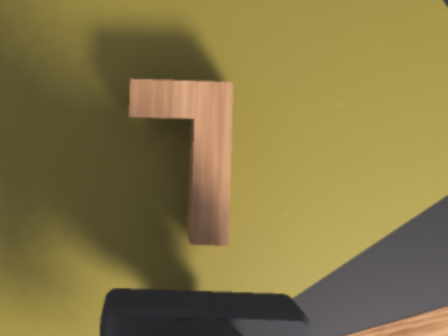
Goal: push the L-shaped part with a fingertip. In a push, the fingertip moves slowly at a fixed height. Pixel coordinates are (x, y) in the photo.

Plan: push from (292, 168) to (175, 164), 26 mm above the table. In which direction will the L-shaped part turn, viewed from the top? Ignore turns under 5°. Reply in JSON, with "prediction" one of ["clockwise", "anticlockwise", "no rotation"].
{"prediction": "clockwise"}
